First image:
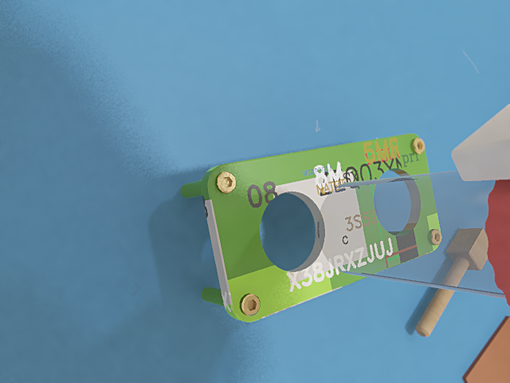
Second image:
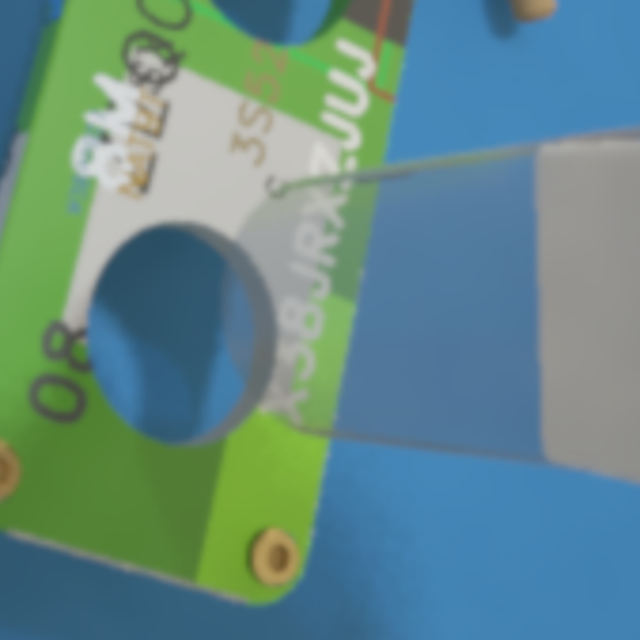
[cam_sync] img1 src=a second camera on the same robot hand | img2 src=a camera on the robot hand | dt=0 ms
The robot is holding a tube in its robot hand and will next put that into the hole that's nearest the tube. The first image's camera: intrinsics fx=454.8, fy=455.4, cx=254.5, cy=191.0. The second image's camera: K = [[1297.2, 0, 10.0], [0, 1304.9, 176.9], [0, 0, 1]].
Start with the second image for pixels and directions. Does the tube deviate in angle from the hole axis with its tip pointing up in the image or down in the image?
up
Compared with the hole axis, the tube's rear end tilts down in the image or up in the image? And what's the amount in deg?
down, 3°
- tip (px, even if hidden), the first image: (352, 227)
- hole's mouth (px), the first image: (293, 231)
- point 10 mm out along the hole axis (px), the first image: (314, 230)
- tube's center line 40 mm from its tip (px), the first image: (491, 230)
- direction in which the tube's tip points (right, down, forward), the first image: [-0.48, 0.05, 0.87]
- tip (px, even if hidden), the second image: (323, 305)
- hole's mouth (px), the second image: (185, 331)
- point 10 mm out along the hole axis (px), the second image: (236, 327)
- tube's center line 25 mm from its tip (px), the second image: (525, 303)
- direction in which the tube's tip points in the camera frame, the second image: [-0.42, 0.10, 0.90]
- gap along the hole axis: 25 mm
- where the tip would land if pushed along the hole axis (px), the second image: (185, 318)
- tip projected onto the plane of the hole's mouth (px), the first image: (297, 229)
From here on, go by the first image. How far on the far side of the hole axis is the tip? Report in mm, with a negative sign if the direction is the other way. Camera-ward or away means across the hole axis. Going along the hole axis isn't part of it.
1
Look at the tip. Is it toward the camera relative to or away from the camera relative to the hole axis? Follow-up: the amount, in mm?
away, 1 mm
